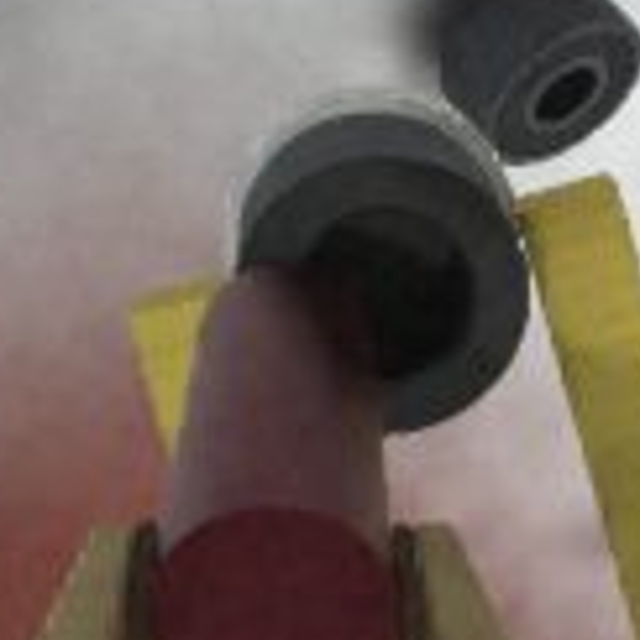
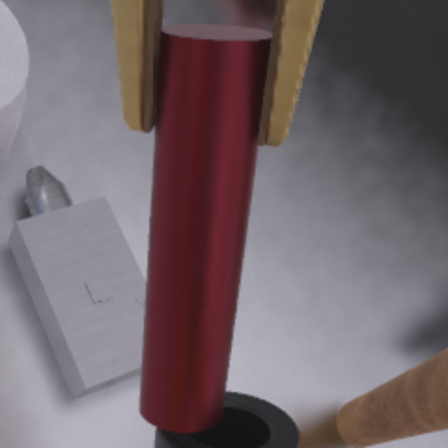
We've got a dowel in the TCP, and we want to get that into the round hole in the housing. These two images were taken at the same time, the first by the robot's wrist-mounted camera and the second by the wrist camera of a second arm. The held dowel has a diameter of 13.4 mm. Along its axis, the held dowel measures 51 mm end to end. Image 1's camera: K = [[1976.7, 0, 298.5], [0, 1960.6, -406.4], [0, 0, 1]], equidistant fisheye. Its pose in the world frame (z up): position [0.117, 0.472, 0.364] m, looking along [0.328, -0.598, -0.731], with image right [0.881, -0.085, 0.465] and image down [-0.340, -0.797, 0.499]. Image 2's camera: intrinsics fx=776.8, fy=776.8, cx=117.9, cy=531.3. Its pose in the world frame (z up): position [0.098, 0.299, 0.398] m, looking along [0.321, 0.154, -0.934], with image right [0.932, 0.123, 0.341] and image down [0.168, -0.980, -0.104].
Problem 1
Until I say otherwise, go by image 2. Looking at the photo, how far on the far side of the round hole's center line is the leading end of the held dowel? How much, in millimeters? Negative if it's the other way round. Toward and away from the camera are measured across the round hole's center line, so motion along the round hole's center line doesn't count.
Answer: -2.0
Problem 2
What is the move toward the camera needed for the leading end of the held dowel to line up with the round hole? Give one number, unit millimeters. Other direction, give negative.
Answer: -2.0
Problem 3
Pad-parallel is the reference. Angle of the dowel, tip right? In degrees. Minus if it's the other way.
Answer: 1
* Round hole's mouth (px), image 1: x=382, y=300
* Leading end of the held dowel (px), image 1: x=284, y=344
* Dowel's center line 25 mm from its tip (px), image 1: x=279, y=453
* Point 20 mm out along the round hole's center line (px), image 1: x=395, y=376
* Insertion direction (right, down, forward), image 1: [0.00, 0.09, 1.00]
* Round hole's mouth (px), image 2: x=228, y=424
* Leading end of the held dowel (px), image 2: x=180, y=410
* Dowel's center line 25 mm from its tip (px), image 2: x=195, y=254
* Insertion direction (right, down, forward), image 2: [-0.04, 0.77, 0.63]
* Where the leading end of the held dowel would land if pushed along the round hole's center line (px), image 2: x=179, y=425
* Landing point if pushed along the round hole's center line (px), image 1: x=284, y=333
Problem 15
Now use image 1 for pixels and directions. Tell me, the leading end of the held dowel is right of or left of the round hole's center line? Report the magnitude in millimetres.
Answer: Left, 7.8 mm
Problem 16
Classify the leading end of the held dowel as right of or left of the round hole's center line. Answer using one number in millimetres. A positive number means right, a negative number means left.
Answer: -7.8
